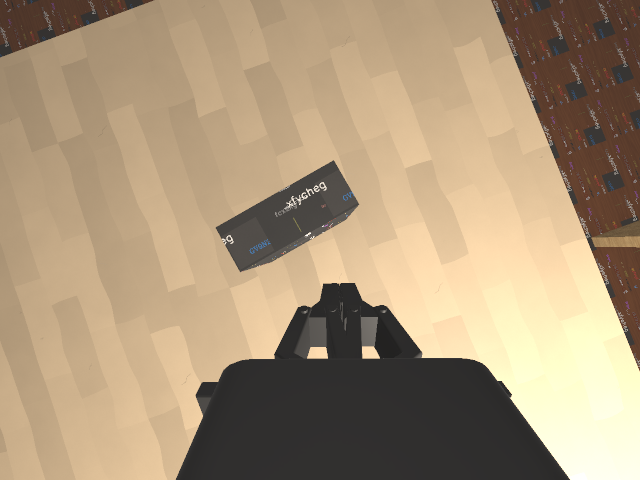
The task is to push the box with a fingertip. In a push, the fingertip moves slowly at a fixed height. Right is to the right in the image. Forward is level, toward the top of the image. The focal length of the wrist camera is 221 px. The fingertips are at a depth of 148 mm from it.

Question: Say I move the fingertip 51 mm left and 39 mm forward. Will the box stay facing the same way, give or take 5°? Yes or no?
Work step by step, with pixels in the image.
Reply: The push goes from (338, 296) to (263, 237).
In the image, it goes mostly left.
The center of mass is at (295, 222).
The push's line passes below the center of mass.
Pushing left, below the center of mass, turns it clockwise.
Answer: No
